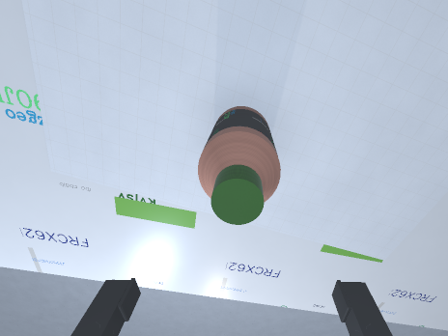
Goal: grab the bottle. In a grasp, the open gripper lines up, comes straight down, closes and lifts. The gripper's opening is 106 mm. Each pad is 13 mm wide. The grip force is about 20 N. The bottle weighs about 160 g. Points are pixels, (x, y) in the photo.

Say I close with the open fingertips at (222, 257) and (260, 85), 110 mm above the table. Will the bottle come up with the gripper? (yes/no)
yes
